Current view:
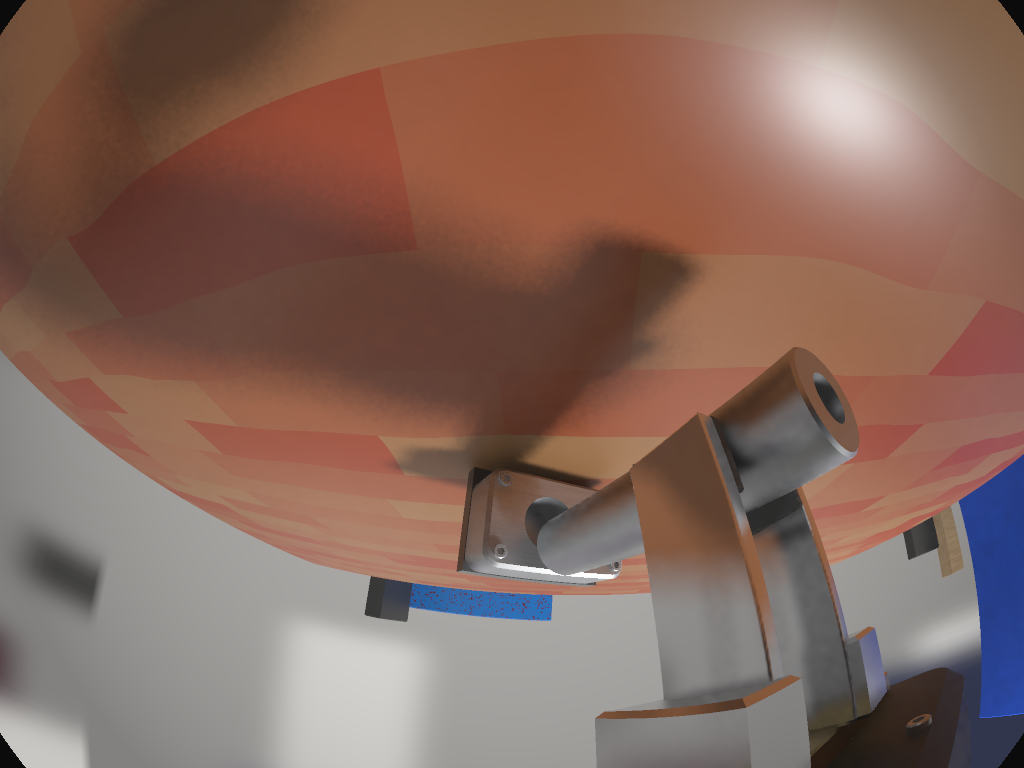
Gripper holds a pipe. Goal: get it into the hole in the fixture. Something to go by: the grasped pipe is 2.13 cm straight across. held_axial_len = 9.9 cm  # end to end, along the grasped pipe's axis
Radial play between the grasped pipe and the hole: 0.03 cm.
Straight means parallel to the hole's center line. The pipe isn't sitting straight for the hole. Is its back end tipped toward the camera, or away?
Toward
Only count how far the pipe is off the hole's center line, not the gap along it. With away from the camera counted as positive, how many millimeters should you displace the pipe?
3.6 mm
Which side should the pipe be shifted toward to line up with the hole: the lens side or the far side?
the far side
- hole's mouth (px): (550, 524)
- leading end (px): (565, 545)
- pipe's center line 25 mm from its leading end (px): (603, 528)
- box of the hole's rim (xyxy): [524, 497, 574, 552]
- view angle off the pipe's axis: 29 deg
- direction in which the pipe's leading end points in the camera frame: [-0.34, 0.54, 0.77]
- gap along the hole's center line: 9.3 mm
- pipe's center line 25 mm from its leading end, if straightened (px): (610, 530)
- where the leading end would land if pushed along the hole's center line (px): (551, 549)
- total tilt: 6 deg
